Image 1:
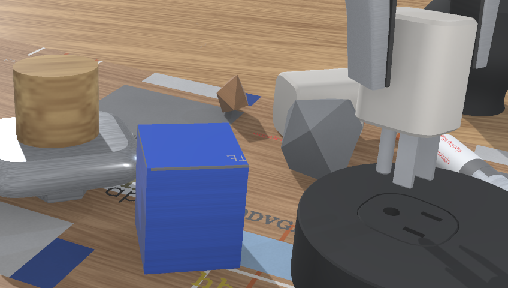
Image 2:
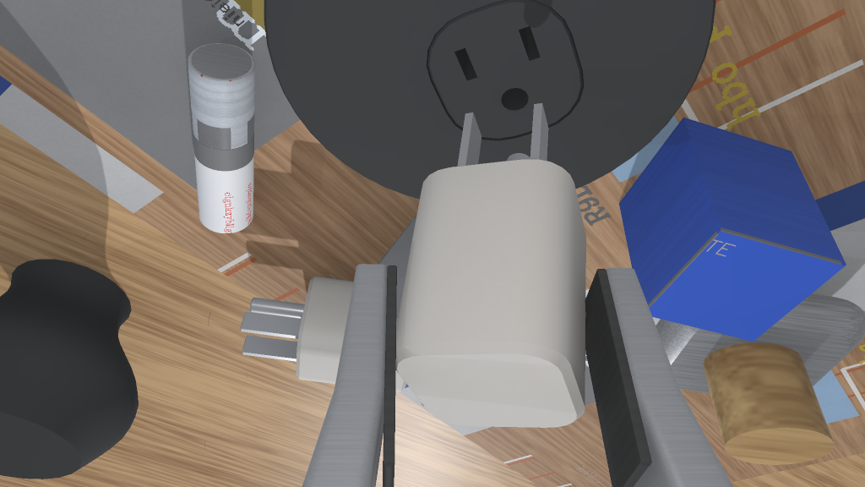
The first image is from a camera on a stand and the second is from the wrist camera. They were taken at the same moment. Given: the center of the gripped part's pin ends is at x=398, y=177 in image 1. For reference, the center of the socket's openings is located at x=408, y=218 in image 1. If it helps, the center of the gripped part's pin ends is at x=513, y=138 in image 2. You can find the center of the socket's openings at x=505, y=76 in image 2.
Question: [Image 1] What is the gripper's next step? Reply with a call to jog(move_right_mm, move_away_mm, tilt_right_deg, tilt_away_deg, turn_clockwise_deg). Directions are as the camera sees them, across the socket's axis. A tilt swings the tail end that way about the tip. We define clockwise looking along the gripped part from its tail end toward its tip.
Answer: jog(5.1, -2.9, 2, -9, -5)
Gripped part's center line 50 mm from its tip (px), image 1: x=422, y=19
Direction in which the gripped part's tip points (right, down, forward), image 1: [-0.09, 0.95, 0.28]
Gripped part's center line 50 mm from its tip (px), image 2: x=490, y=384
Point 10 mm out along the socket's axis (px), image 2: x=507, y=106
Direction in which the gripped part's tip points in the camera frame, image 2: [0.13, -0.81, 0.57]
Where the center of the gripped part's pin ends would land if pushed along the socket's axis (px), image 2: x=510, y=100
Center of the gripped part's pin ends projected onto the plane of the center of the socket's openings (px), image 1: x=392, y=210
